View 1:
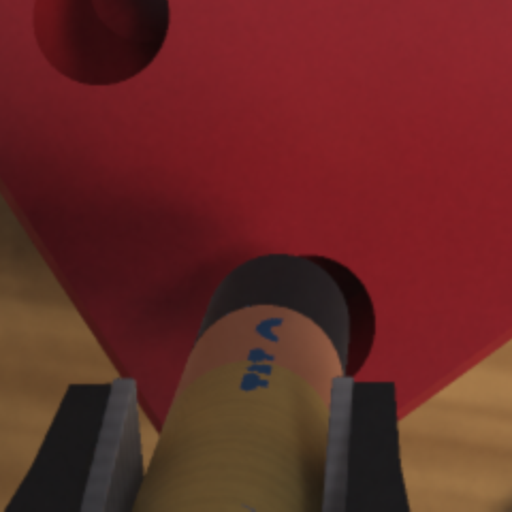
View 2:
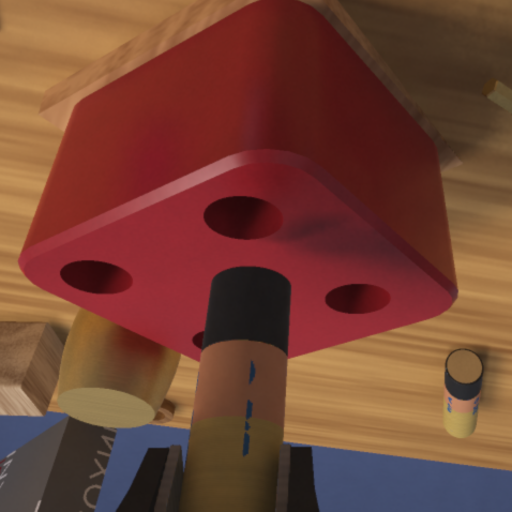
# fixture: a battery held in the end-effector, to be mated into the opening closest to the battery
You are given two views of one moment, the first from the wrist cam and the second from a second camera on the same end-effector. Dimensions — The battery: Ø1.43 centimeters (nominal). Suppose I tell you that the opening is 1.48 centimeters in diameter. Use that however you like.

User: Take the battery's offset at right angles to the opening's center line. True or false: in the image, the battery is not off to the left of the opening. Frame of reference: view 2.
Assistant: True
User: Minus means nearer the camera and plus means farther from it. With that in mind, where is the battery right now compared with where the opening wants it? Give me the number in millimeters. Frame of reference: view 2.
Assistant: +4.0 mm
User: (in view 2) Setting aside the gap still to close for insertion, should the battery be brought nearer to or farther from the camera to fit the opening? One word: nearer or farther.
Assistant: nearer
